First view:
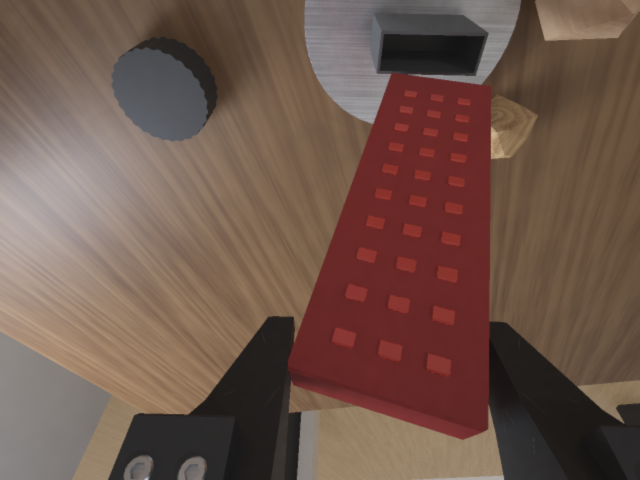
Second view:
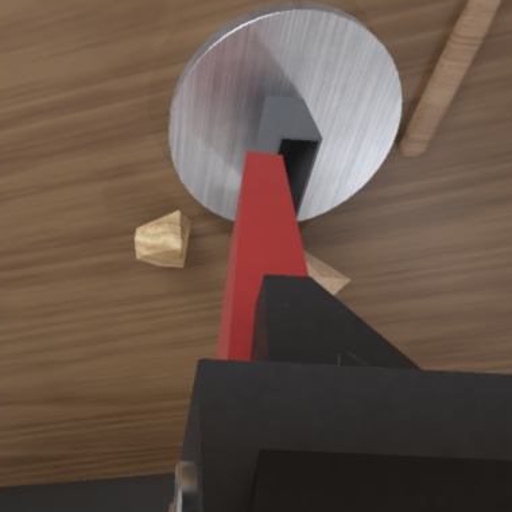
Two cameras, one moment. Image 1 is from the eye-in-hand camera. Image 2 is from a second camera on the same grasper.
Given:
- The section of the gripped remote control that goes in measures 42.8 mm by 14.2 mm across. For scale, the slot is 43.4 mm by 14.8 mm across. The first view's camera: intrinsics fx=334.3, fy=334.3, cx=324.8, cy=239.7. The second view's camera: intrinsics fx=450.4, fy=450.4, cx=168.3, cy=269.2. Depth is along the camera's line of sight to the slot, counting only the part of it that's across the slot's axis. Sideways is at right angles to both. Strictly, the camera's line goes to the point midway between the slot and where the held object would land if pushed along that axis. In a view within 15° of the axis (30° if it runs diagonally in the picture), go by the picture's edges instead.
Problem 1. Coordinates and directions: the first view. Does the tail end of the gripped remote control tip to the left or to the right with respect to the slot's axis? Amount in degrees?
Left, 16°

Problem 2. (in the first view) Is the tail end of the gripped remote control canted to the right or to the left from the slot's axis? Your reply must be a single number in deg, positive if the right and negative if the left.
-16

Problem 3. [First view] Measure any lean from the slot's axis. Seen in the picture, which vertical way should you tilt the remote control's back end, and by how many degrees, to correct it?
Up, 10°

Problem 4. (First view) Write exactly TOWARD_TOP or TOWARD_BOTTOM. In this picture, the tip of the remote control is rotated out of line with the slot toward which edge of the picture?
TOWARD_TOP

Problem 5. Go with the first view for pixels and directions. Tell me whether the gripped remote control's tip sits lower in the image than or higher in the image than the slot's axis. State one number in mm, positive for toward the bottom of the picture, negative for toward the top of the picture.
14.2

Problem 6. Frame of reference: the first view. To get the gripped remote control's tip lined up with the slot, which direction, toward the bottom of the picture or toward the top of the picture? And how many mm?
Up, 14.2 mm

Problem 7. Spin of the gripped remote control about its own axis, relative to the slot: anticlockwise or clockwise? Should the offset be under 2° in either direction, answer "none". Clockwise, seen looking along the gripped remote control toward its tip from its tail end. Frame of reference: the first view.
none

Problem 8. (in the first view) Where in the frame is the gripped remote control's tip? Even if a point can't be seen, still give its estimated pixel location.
(436, 93)

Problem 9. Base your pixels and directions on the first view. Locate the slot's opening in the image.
(430, 54)

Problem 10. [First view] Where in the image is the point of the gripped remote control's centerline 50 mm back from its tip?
(422, 163)

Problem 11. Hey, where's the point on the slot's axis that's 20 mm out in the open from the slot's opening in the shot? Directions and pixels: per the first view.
(440, 68)

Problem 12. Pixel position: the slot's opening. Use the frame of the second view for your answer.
(287, 186)

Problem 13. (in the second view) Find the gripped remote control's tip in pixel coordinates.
(254, 203)

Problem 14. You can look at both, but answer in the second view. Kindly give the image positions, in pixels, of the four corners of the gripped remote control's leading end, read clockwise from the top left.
(247, 152), (279, 156), (260, 249), (232, 245)

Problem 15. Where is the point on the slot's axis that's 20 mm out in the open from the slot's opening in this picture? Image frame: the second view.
(295, 214)

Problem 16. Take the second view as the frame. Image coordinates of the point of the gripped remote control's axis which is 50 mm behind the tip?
(254, 252)

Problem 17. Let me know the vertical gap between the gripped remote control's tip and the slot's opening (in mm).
7.9 mm

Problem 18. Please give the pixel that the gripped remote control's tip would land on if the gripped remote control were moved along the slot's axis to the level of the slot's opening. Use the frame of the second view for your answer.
(252, 192)

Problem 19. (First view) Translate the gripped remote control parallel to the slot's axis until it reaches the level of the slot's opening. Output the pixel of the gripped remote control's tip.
(432, 87)
